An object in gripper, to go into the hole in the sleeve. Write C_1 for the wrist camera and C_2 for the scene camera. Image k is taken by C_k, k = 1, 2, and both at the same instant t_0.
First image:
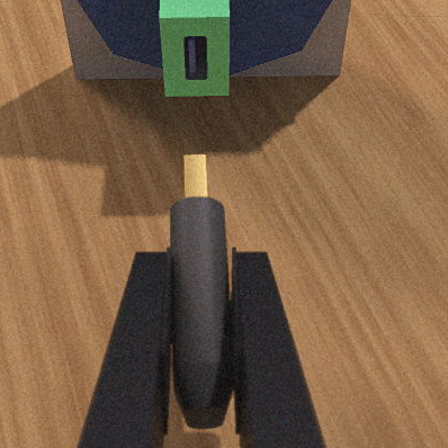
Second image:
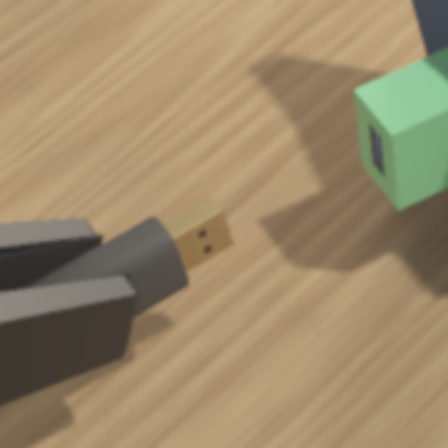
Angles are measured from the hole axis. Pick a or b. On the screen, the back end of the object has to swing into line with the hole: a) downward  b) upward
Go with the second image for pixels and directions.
b
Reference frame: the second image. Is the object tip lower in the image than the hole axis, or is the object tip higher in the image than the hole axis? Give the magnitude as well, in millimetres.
0.2 mm higher
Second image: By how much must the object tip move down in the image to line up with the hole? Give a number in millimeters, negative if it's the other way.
0.2
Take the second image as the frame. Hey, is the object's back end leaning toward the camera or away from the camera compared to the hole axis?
away
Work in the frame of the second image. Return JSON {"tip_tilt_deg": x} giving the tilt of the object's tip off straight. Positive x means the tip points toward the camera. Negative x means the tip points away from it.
{"tip_tilt_deg": 3}
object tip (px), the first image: (195, 172)
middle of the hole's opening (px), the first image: (195, 58)
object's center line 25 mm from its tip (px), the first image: (199, 280)
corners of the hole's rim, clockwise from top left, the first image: (183, 36), (206, 36), (207, 79), (185, 80)
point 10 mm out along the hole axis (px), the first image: (195, 87)
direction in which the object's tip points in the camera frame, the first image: [-0.04, -0.84, 0.54]
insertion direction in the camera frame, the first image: [-0.01, -0.78, 0.62]
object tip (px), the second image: (223, 220)
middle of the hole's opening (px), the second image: (376, 150)
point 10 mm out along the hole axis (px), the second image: (334, 170)
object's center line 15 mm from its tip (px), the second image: (159, 257)
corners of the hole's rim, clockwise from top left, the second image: (368, 121), (381, 137), (385, 179), (372, 163)
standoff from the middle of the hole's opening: 35.8 mm
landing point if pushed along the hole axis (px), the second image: (376, 149)
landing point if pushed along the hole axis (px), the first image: (195, 57)
